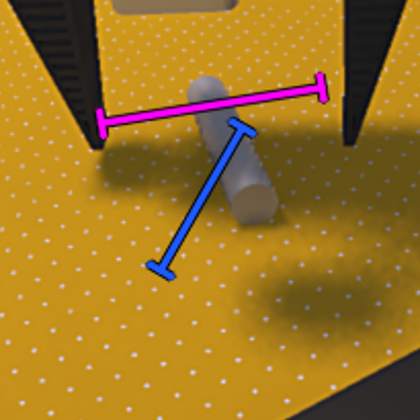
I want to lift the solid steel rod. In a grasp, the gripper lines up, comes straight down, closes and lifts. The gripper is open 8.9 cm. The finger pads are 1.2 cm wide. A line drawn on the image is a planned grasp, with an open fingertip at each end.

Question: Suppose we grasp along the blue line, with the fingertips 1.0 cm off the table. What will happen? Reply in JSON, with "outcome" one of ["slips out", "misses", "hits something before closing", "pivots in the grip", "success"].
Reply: {"outcome": "hits something before closing"}
